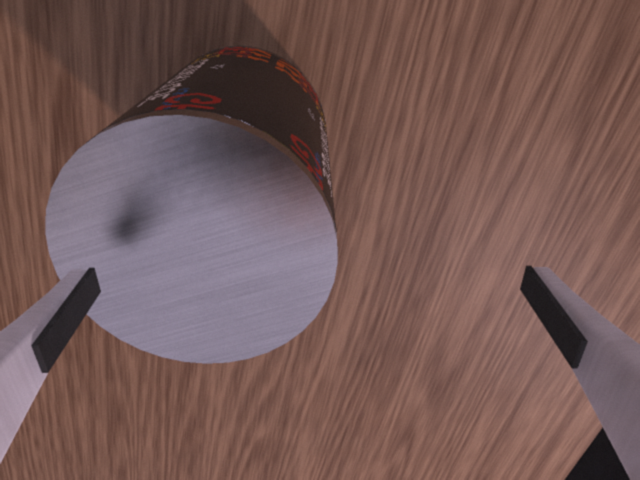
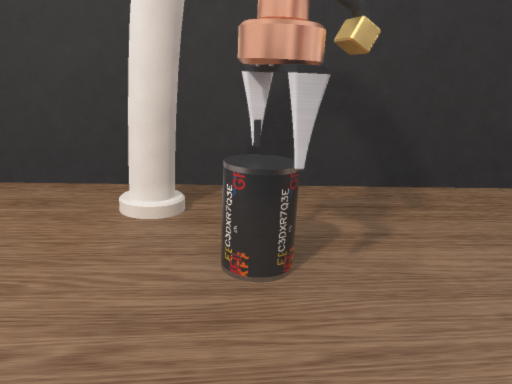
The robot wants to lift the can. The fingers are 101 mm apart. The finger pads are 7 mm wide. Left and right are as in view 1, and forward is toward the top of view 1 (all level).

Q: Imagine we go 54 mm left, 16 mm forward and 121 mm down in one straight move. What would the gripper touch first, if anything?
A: The can
